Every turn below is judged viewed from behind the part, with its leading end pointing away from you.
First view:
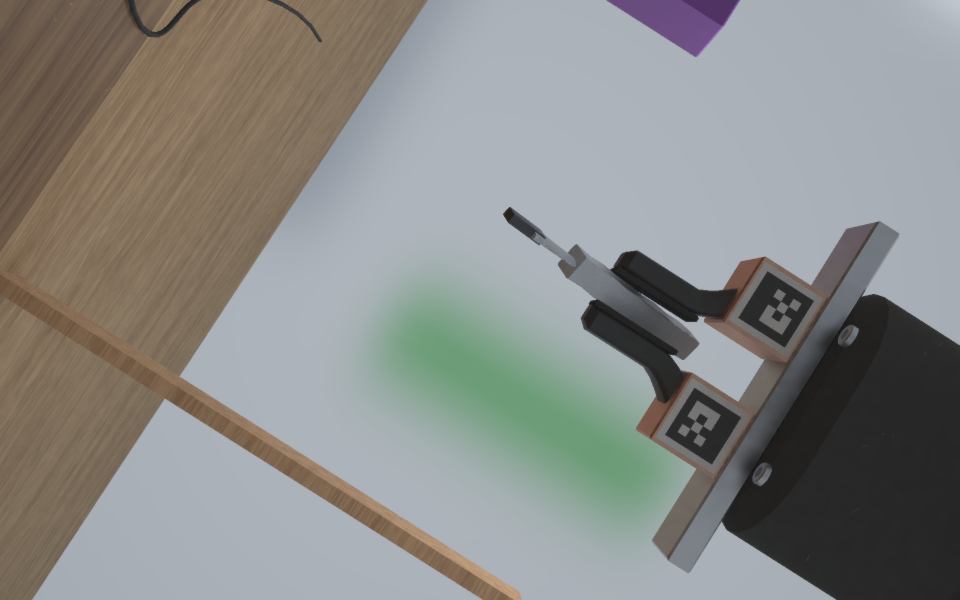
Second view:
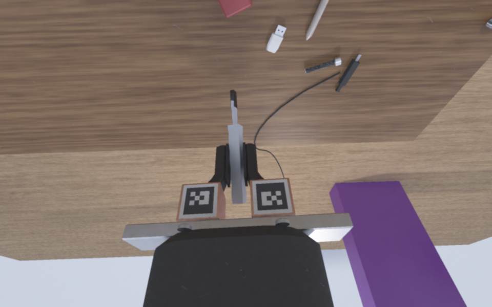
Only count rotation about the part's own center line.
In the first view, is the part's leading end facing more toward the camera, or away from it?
Toward

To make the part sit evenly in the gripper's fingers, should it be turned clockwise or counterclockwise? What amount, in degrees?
Clockwise, 19°
